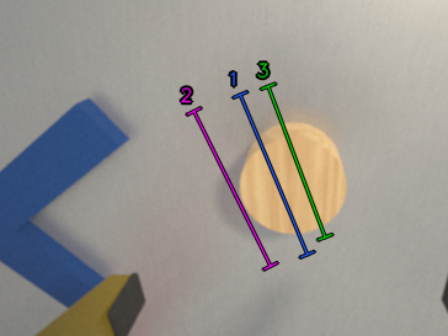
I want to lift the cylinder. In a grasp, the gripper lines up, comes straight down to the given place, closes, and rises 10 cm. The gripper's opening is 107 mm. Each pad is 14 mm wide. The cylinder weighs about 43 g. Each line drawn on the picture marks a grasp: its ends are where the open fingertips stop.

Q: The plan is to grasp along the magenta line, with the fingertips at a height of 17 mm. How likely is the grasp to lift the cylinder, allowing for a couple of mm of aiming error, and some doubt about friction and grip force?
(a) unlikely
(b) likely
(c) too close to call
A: a
